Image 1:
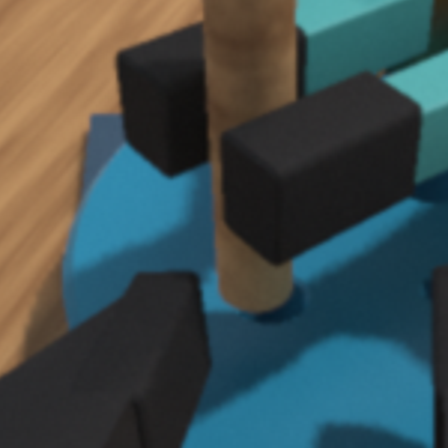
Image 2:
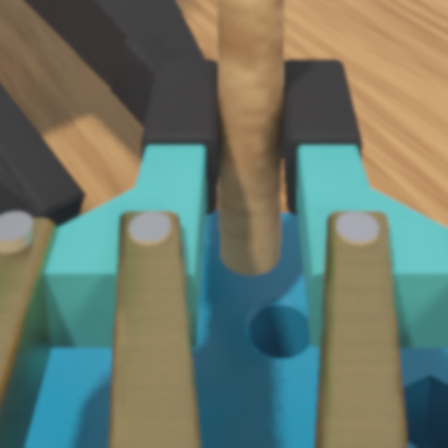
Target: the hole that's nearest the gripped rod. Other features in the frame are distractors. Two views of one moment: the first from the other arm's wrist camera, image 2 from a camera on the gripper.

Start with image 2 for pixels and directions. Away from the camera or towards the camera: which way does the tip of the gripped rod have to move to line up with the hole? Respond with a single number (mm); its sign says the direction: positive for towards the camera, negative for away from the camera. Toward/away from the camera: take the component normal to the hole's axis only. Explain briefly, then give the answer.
Image 2: lower end at [250, 252], hole at [280, 327]
Image 1: lower end at [255, 286], hole at [270, 296]
Let g be the gap along the axis, d the offset away from image 2's camera, and s the offset to the right in image 2
s ≈ -4.8 mm
In image 2 it looks 10.2 mm out along the axis: 0.69 g + 0.73 d + 0.02 s = 10.2
In image 1 it looks 1.3 mm out along the axis: 0.73 g - 0.4 d + 0.55 s = 1.3
Solving: g = 8.6 mm, d = 5.9 mm
=> 5.9
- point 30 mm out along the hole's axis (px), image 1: [268, 112]
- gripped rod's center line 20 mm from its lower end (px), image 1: [252, 157]
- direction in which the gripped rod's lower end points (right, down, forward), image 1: [-0.06, 0.69, 0.72]
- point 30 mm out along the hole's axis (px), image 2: [283, 161]
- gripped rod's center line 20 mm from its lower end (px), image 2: [250, 143]
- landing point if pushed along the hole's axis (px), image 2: [250, 296]
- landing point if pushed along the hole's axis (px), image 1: [256, 333]

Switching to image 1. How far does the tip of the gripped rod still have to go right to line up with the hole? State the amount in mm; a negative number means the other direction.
2.0

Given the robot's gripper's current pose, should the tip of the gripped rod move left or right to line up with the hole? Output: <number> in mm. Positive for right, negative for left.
2.0
